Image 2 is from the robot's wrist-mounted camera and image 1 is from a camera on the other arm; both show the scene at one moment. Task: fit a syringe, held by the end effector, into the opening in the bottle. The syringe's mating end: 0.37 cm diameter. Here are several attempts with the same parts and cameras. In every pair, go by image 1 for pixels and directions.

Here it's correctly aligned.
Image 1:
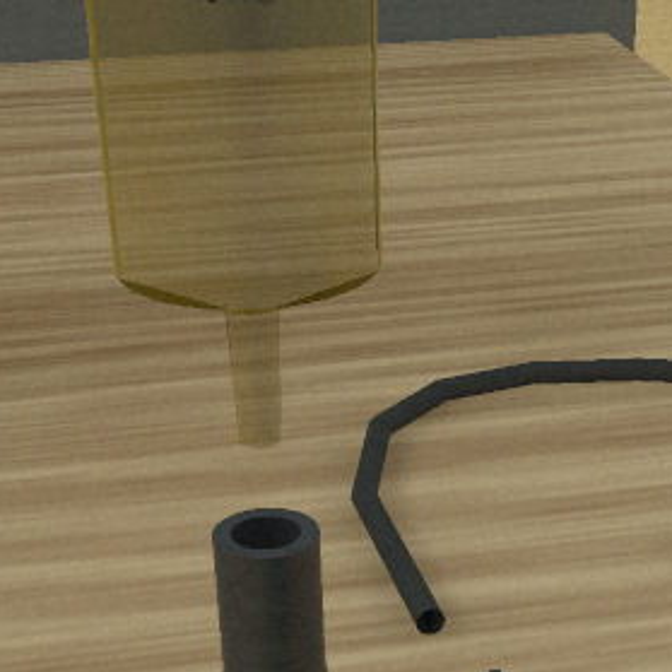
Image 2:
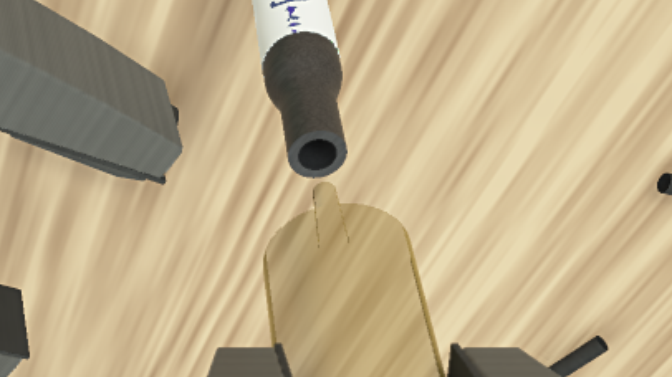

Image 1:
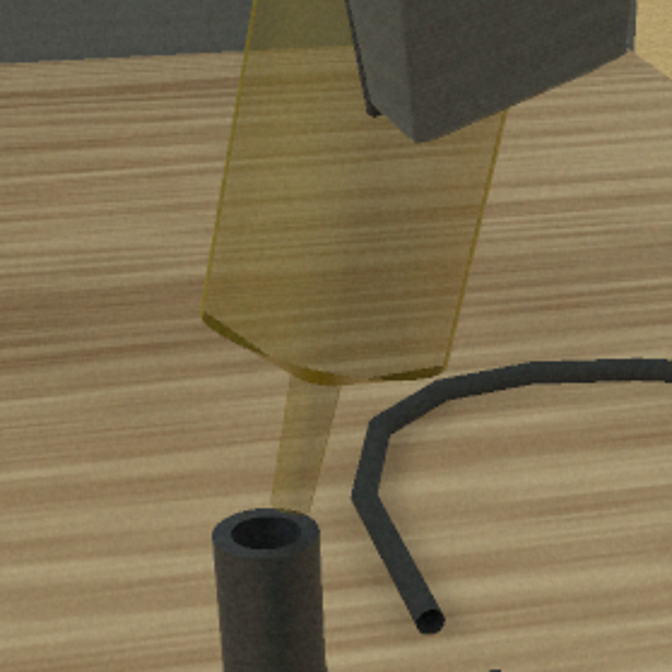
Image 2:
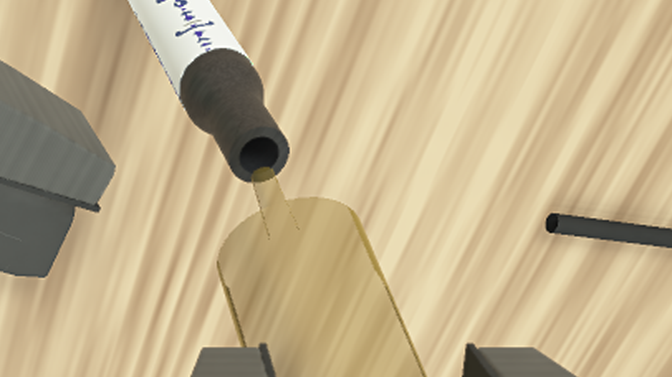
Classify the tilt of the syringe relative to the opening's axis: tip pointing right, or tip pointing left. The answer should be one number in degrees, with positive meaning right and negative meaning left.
-14
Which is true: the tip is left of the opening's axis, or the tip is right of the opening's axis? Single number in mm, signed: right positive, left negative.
2
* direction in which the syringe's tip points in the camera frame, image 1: [-0.23, 0.89, 0.40]
